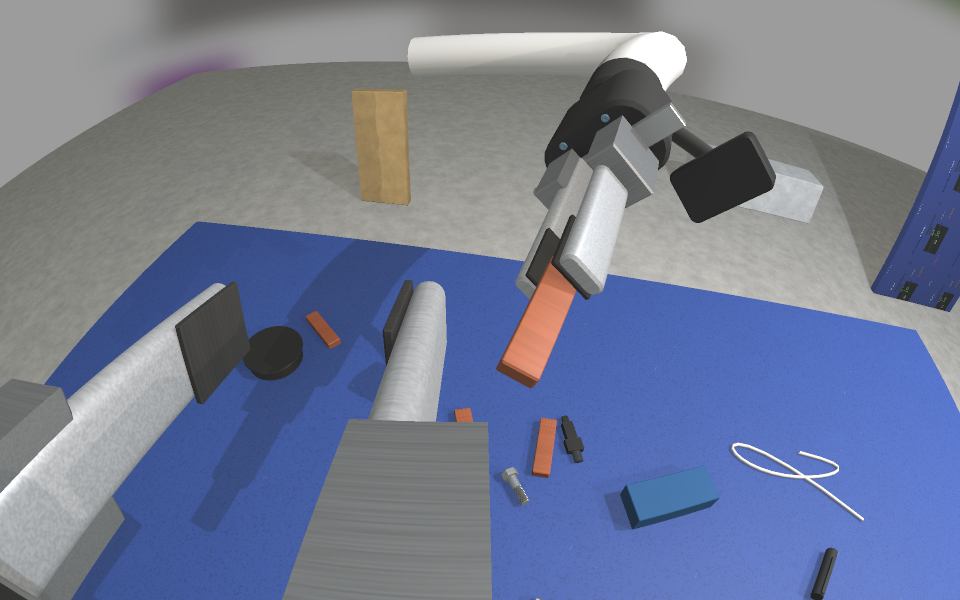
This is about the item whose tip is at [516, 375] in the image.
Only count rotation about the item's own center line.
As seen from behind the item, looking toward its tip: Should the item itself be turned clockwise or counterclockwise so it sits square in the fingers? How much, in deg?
Counterclockwise, 25°
